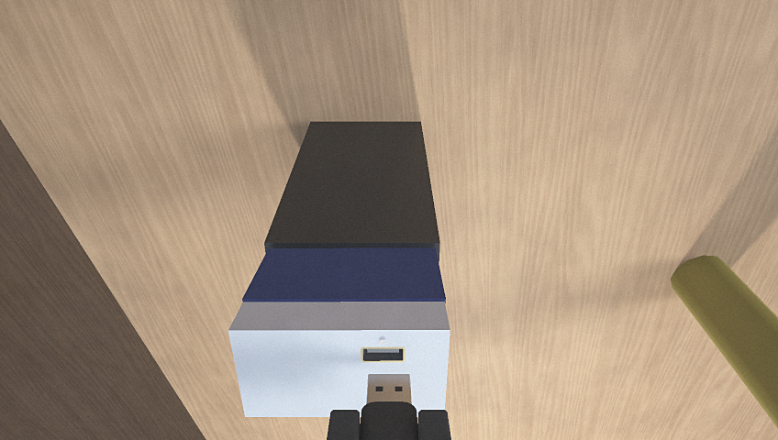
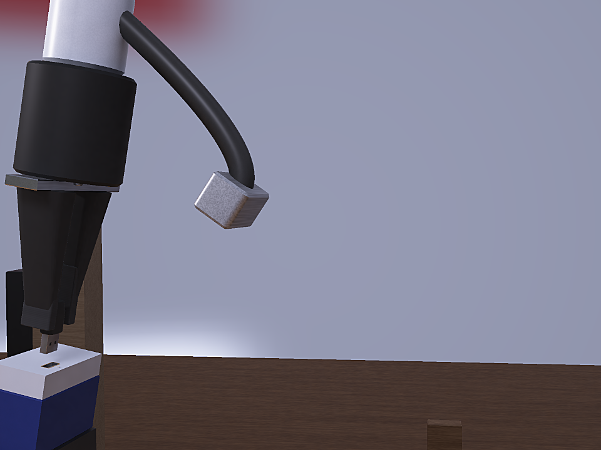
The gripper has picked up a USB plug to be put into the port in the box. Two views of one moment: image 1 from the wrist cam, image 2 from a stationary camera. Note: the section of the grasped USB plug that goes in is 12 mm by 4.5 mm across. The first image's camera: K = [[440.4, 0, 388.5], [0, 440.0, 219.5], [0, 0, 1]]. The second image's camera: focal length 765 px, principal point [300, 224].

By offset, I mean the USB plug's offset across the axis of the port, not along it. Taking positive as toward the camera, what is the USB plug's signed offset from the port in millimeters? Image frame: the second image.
+1 mm
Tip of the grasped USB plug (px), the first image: [388, 379]
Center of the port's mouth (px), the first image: [383, 354]
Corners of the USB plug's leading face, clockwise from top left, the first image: [367, 373], [410, 373], [409, 385], [368, 385]
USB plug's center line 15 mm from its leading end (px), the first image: [388, 423]
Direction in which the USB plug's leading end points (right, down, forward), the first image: [0.00, -0.42, 0.91]
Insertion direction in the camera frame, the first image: [0.00, -0.42, 0.91]
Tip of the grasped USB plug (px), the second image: [48, 351]
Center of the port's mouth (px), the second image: [50, 365]
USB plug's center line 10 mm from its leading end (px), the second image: [50, 335]
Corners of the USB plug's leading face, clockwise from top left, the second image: [39, 352], [50, 349], [57, 350], [45, 354]
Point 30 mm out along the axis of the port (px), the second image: [57, 316]
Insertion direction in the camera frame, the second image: [-0.16, 0.98, 0.07]
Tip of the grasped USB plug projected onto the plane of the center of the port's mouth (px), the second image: [46, 365]
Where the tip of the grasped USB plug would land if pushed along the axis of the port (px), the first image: [388, 359]
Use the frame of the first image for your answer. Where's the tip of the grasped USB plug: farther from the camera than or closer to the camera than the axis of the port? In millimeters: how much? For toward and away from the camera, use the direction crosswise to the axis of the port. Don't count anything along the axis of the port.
Farther, 2 mm
